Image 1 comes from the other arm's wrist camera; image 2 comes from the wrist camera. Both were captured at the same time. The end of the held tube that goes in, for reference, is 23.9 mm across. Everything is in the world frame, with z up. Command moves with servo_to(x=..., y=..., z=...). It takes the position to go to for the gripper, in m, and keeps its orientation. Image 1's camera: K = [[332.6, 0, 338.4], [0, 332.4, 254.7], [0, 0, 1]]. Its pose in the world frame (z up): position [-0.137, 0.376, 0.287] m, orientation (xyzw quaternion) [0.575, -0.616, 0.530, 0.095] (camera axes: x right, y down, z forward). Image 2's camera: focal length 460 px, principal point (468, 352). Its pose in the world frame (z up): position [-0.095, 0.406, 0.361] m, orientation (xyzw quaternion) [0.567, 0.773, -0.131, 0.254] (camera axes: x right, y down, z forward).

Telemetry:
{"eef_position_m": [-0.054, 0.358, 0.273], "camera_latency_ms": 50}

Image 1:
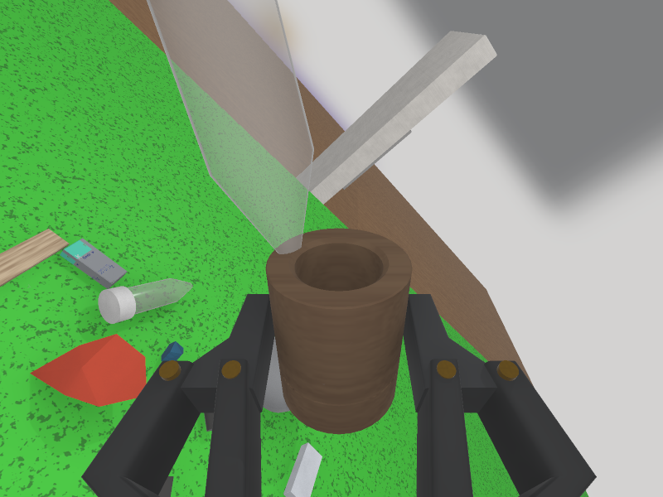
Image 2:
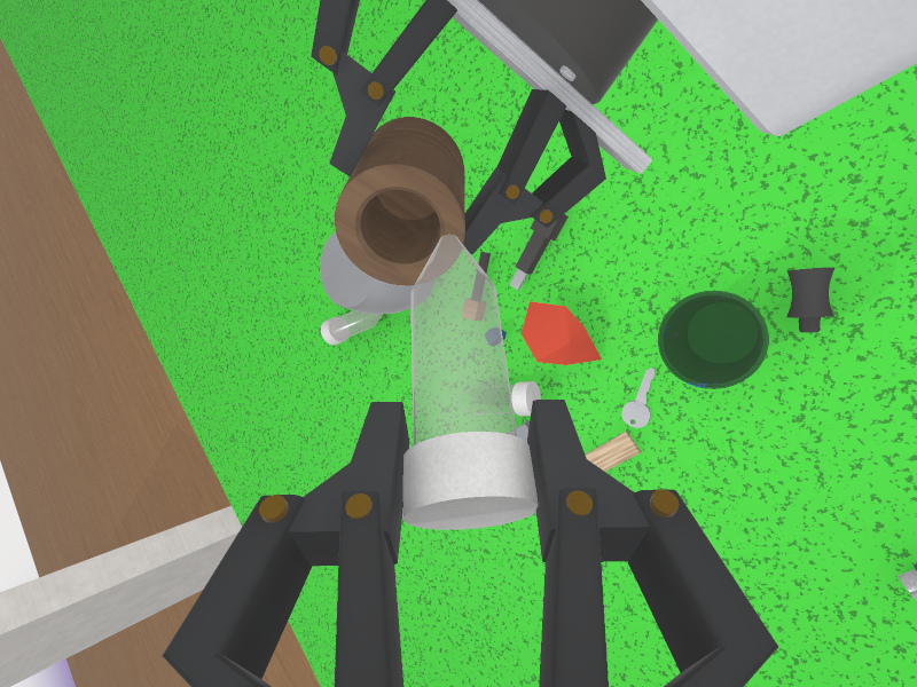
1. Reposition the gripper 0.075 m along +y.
servo_to(x=-0.054, y=0.433, z=0.273)
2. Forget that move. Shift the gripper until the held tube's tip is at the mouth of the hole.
servo_to(x=-0.053, y=0.339, z=0.274)
